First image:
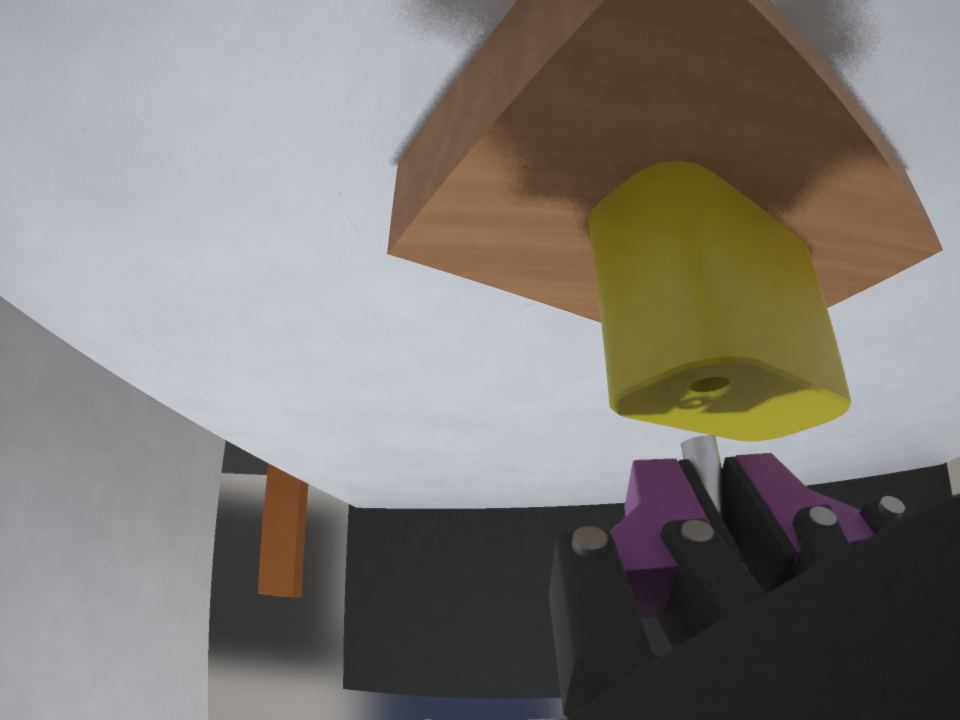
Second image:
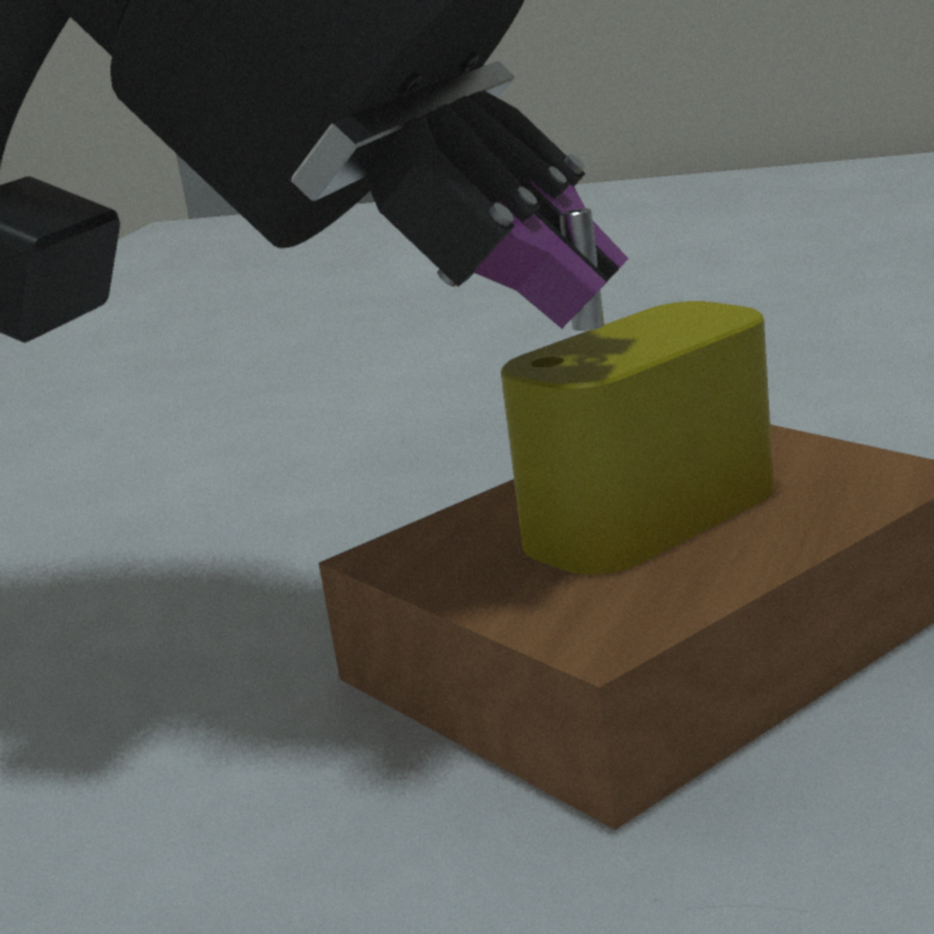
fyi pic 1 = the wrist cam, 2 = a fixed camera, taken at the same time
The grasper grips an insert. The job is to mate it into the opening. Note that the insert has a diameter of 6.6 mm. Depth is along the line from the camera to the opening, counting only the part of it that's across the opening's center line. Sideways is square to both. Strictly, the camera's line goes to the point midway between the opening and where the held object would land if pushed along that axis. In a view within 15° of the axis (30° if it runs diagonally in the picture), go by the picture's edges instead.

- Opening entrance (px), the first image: (710, 384)
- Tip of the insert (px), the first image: (698, 441)
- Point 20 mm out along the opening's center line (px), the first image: (725, 502)
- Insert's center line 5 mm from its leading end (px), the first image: (703, 467)
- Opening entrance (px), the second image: (547, 362)
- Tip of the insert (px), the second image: (588, 326)
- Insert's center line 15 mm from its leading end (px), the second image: (579, 254)
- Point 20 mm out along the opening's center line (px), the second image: (536, 268)
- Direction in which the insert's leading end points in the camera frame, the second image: [0.14, 0.95, 0.29]
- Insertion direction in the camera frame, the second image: [0.13, 0.93, 0.35]
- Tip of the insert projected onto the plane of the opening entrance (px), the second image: (591, 360)
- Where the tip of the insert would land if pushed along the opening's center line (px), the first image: (693, 403)
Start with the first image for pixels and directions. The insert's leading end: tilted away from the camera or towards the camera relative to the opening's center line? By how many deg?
0°
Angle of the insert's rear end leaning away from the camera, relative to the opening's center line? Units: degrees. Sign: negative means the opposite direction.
0
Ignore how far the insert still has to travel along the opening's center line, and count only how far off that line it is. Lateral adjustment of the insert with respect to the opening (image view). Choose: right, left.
Right
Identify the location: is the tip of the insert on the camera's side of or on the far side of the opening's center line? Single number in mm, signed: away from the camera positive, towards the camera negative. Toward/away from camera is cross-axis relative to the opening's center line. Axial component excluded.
9
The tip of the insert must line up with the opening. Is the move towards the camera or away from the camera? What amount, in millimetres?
9 mm towards
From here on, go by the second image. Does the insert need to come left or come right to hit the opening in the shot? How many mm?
Left, 9 mm
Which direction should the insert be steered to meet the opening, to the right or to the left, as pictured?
It should be steered to the left.
